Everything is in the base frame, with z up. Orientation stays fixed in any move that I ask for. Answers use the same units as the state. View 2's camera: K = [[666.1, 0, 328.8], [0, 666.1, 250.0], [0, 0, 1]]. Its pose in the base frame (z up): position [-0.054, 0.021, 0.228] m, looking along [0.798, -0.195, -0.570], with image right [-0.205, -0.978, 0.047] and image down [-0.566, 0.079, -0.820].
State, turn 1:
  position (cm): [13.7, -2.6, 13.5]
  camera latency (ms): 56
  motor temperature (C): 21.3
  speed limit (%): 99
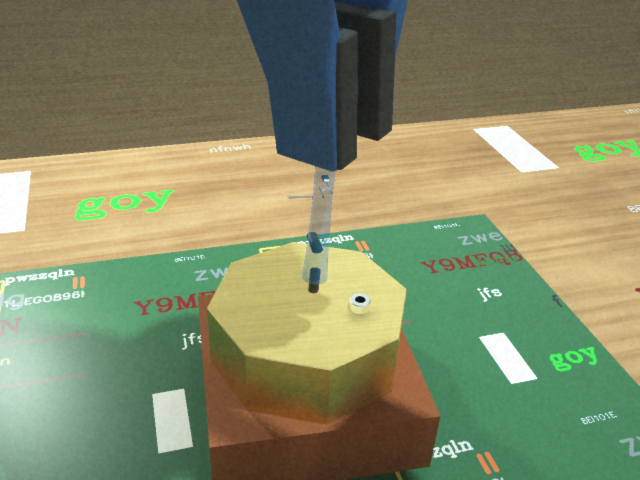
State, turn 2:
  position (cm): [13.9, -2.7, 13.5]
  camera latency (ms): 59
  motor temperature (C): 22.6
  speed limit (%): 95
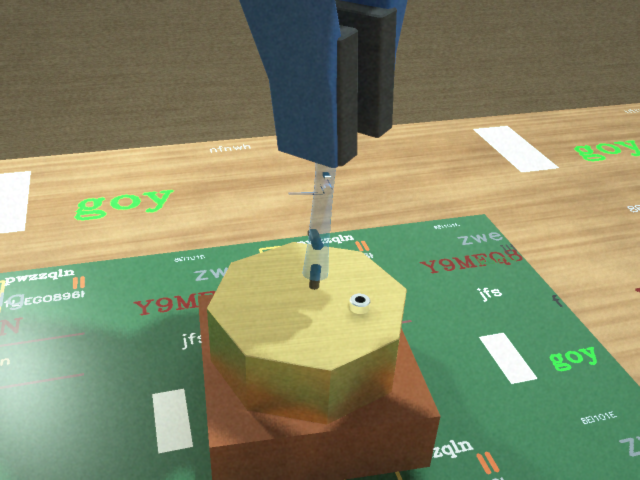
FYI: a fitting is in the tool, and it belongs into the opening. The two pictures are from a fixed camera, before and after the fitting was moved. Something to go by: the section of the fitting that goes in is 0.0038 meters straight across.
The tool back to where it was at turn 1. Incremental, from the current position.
[-0.2, 0.1, 0.0]
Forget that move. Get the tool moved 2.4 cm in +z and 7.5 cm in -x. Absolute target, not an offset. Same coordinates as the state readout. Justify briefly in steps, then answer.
Now at [13.9, -2.7, 13.5]
Move by [-7.5, 0.0, 2.4]
x: 13.9 - 7.5 = 6.4
y: -2.7 + 0.0 = -2.7
z: 13.5 + 2.4 = 15.9
Final answer: [6.4, -2.7, 15.9]
